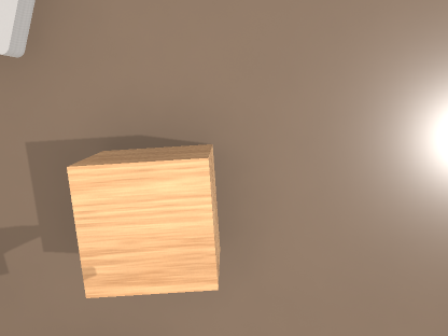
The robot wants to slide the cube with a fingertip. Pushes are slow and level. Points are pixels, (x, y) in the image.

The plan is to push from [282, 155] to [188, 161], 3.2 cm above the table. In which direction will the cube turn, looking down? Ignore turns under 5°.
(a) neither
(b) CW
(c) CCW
c
